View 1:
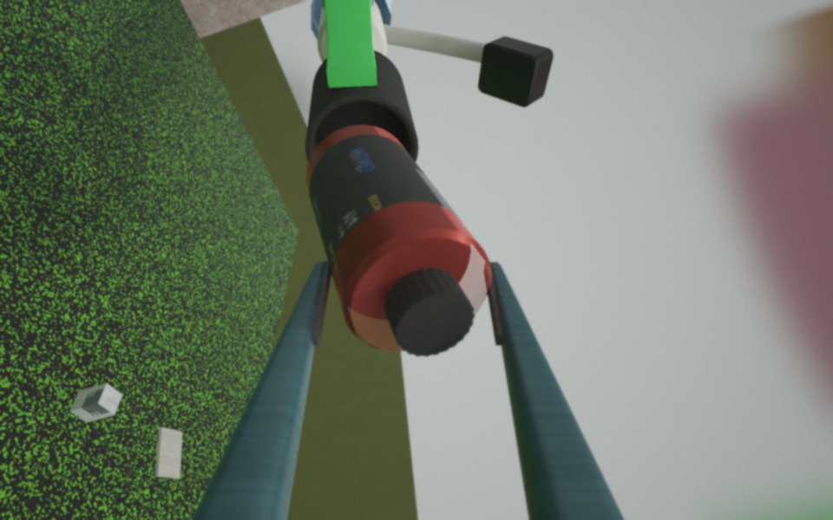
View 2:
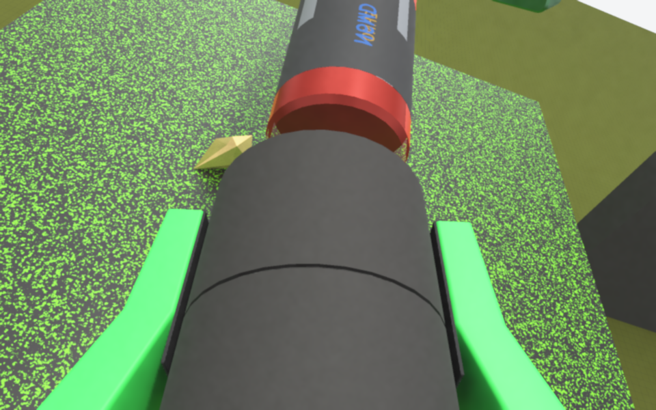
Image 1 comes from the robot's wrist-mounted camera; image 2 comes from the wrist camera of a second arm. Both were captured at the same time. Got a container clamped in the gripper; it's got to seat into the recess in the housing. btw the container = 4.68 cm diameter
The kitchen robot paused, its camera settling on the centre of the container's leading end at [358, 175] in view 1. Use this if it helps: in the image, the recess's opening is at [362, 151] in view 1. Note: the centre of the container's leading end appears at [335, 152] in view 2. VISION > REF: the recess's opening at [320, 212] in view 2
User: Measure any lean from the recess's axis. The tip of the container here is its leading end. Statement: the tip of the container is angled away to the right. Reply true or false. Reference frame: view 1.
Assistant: false
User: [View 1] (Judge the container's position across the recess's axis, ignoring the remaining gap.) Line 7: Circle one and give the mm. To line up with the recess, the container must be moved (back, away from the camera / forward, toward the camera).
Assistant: Back, away from the camera, 4.1 mm
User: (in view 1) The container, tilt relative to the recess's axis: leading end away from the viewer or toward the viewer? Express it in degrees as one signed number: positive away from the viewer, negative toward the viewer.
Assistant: 6.0
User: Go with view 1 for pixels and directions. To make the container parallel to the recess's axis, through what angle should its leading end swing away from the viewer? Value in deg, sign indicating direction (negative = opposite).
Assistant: -6.0
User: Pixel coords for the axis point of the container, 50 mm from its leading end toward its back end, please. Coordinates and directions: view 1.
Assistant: [387, 232]
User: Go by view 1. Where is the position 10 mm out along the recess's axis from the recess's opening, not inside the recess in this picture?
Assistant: [363, 161]
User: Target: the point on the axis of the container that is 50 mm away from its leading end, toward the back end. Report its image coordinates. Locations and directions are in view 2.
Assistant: [351, 50]
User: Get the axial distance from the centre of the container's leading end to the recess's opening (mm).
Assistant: 29.7 mm
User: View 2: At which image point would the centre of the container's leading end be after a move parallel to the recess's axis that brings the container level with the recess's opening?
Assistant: [334, 220]
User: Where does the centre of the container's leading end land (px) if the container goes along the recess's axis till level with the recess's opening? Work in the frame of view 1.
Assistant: [356, 143]
